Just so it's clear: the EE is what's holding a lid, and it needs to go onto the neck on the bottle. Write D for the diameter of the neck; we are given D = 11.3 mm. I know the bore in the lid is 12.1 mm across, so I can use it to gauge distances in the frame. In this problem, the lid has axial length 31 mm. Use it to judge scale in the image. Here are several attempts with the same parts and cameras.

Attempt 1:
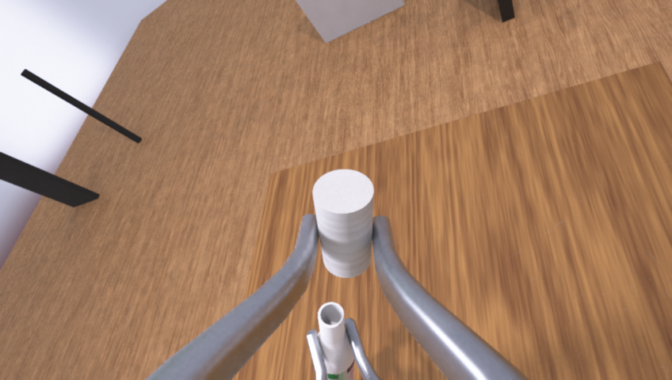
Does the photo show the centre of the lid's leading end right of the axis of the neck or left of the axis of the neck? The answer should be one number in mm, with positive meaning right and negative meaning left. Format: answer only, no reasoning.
7
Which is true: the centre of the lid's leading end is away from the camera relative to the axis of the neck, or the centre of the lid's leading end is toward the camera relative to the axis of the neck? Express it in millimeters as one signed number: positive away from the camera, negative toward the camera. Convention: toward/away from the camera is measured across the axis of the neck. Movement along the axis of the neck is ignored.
-1
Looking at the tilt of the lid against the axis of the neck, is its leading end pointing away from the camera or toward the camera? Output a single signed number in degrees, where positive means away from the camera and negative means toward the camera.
0

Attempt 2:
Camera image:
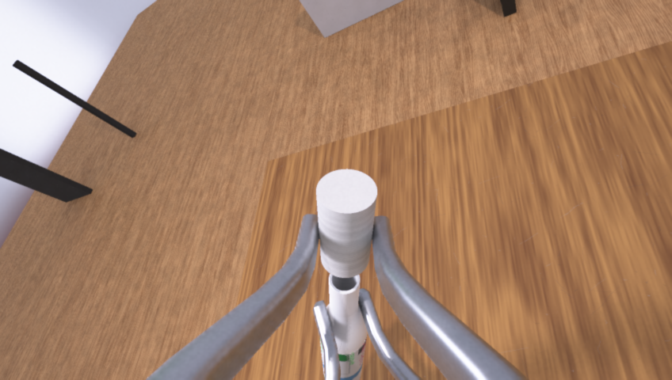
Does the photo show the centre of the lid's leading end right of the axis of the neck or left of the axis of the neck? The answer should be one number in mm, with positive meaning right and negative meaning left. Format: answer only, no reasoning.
0
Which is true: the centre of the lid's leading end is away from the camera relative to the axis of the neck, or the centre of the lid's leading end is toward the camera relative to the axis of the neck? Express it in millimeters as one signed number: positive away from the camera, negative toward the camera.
0
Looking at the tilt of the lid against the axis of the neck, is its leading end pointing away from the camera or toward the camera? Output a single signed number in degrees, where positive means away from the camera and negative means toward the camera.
0

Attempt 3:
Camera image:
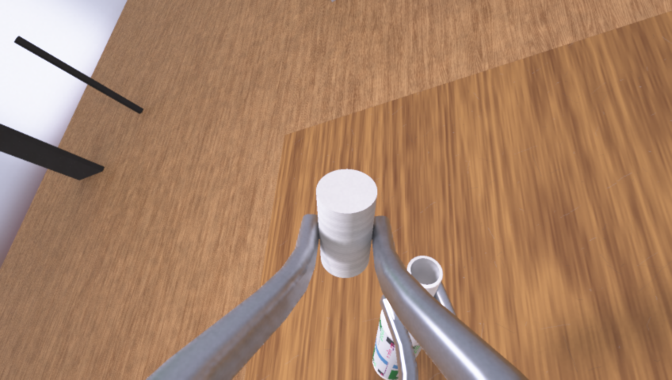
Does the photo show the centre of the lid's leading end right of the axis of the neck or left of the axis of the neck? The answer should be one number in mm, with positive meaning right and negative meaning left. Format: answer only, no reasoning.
-26
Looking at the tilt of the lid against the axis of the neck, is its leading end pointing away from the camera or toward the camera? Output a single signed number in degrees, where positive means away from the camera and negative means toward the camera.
-5

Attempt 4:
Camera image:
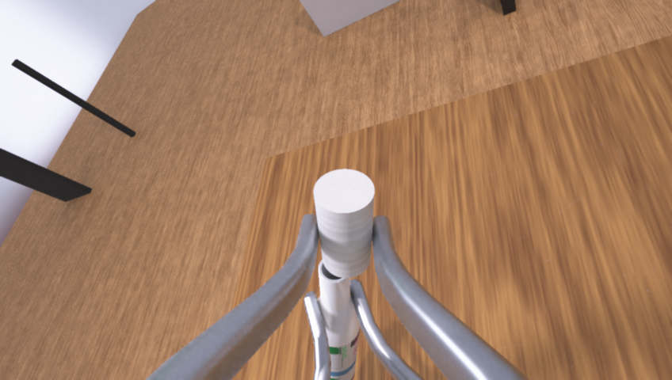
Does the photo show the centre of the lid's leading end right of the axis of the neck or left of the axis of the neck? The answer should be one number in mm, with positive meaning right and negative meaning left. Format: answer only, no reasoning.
4
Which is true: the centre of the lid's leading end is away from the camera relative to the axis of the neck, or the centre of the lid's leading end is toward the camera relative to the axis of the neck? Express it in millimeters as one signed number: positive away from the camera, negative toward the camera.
-1
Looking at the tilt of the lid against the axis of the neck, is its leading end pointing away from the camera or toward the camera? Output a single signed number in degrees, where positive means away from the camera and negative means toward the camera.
0

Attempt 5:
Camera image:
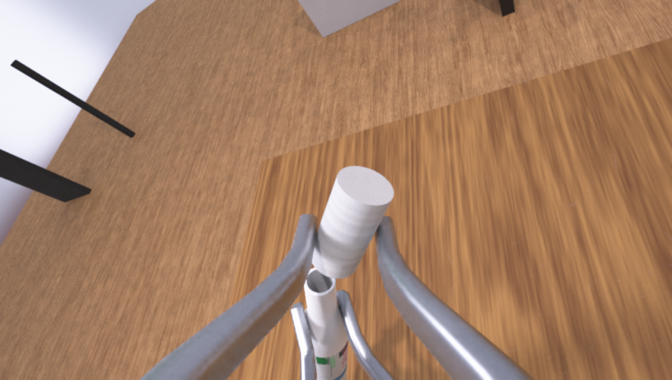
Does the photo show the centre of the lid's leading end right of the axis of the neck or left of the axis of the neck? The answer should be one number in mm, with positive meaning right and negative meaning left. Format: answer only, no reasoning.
5
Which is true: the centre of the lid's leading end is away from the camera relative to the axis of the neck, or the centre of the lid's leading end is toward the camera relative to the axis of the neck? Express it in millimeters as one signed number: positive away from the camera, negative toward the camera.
0
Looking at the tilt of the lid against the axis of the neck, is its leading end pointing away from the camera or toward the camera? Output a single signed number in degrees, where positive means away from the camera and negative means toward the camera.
-6

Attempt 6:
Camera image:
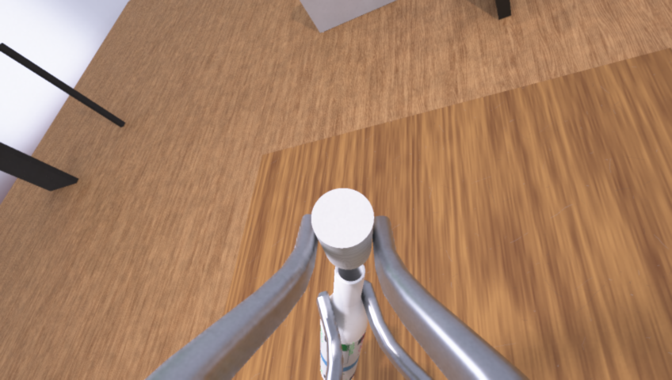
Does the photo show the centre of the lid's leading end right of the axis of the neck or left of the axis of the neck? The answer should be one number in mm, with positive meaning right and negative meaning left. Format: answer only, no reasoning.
-2
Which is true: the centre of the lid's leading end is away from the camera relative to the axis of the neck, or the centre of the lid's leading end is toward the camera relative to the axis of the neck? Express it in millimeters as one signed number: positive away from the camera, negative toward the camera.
0
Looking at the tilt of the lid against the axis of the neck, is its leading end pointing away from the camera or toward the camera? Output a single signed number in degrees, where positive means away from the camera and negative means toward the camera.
21

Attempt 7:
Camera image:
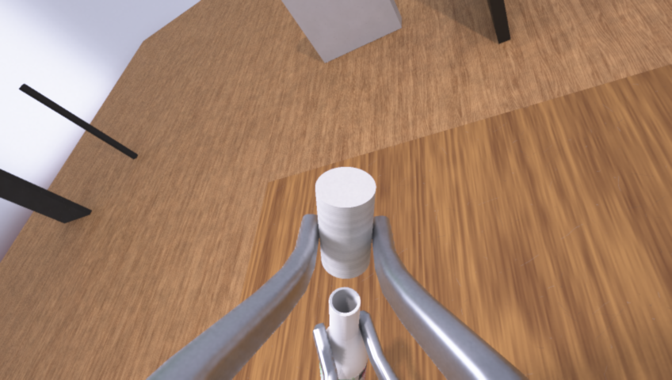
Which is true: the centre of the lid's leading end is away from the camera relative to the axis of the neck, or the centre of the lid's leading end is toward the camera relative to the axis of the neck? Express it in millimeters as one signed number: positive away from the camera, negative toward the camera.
4
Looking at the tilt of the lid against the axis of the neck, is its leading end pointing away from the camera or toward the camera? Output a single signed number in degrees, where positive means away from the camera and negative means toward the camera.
0
